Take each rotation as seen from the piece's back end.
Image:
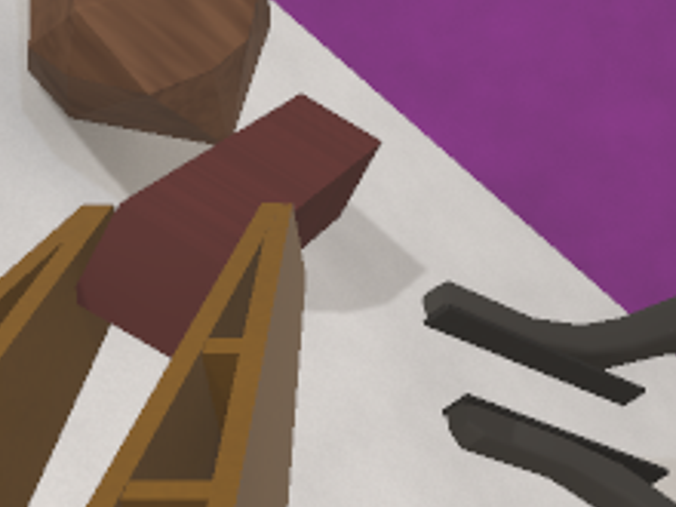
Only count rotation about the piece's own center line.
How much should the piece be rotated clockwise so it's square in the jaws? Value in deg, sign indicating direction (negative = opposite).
-32
